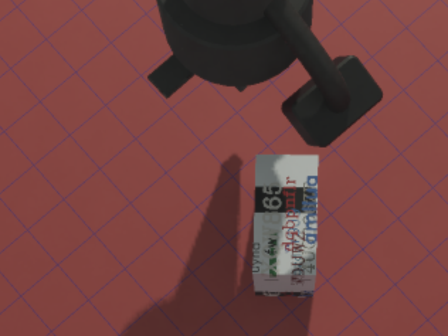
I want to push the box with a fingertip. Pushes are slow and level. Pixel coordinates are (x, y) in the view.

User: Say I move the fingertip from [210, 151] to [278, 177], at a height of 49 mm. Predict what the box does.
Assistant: It slides, and turns clockwise by about 15° (seen from above).

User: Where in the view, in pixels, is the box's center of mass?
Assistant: [285, 228]

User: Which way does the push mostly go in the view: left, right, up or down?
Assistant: right
